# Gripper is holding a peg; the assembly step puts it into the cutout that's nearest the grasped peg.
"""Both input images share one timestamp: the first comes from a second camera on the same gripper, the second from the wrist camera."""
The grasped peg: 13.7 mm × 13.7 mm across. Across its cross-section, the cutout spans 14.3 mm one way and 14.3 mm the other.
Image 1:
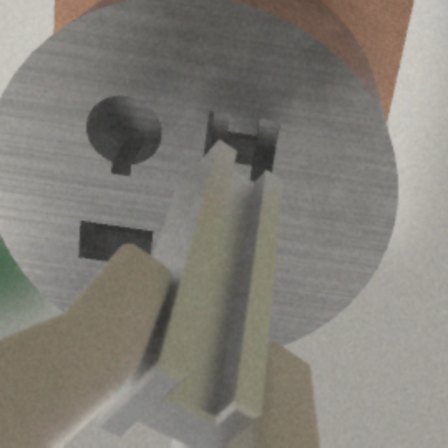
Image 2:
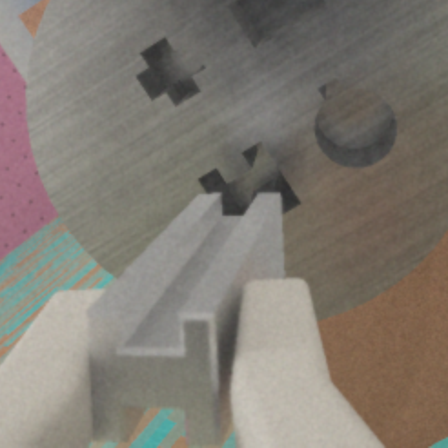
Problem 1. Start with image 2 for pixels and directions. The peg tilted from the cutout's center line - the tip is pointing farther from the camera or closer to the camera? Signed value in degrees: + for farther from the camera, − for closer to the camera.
+4

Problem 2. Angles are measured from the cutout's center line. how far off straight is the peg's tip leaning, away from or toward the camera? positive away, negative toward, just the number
+4°

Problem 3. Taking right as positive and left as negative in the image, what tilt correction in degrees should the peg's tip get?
-6°

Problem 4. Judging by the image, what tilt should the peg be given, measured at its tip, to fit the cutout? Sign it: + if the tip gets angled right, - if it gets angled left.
-6°

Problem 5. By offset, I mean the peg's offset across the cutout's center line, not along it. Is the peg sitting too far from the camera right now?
Yes

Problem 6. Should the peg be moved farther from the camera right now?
No

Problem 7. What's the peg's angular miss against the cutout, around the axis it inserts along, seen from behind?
29 degrees clockwise

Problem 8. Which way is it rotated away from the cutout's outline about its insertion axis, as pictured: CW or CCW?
CW
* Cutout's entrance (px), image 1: [240, 148]
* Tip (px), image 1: [229, 183]
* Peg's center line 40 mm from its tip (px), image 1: [182, 395]
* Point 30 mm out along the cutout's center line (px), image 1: [217, 237]
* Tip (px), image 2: [242, 233]
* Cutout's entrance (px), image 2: [249, 191]
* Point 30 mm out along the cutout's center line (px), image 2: [223, 272]
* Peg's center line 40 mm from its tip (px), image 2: [162, 363]
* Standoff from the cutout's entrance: 15.7 mm
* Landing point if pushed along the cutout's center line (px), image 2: [253, 195]
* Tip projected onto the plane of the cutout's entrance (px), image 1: [239, 143]
